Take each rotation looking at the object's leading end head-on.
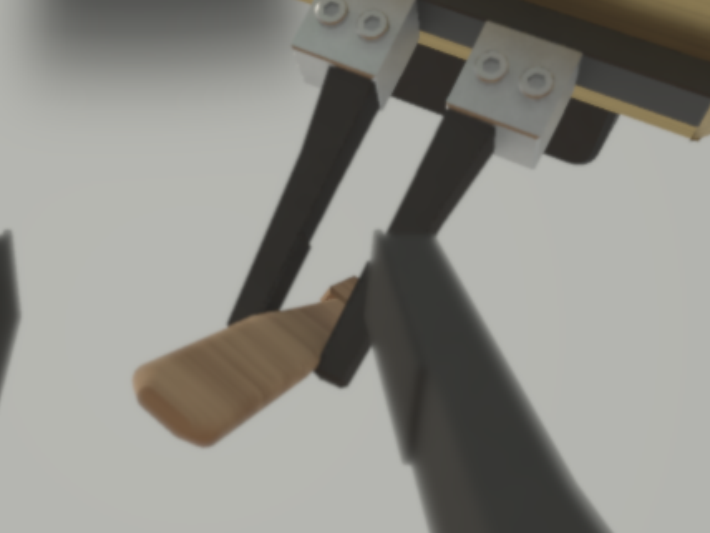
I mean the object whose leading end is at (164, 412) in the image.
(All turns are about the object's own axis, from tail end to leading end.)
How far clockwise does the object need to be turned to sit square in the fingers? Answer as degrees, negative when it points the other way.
-16
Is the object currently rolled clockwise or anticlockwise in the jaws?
Clockwise
